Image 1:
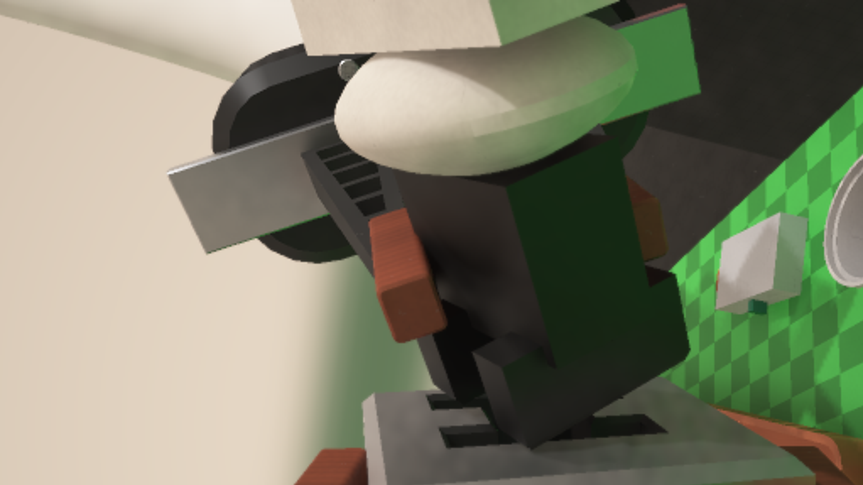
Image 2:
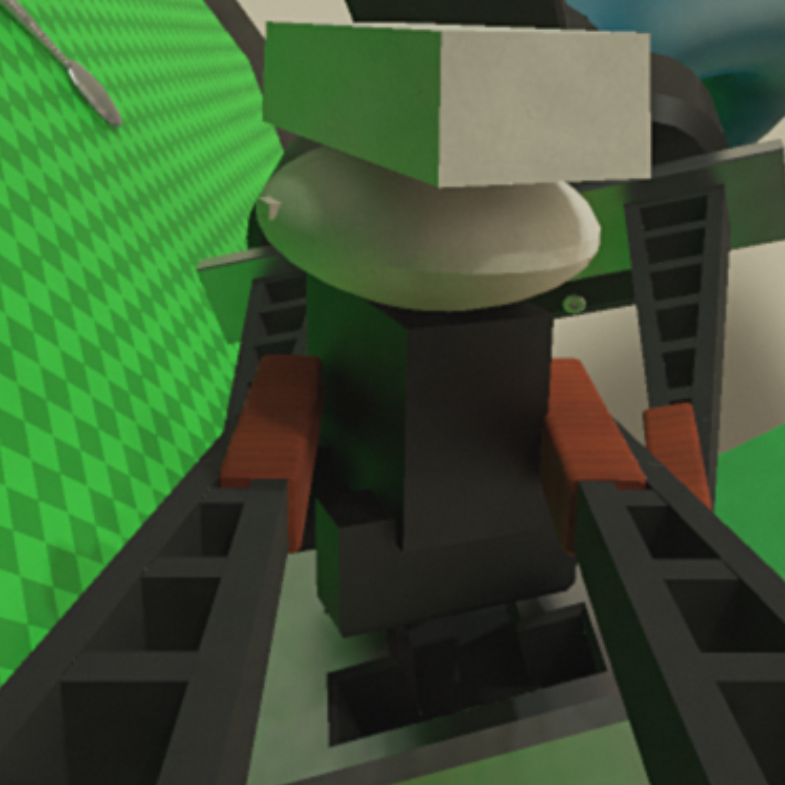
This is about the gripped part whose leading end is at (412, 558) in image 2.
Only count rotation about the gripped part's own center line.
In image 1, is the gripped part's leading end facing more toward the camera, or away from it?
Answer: Away
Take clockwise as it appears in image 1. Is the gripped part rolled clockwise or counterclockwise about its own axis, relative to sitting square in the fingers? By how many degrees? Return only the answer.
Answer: Counterclockwise, 21.2°
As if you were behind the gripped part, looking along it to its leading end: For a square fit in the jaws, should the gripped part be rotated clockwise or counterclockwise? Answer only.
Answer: Clockwise
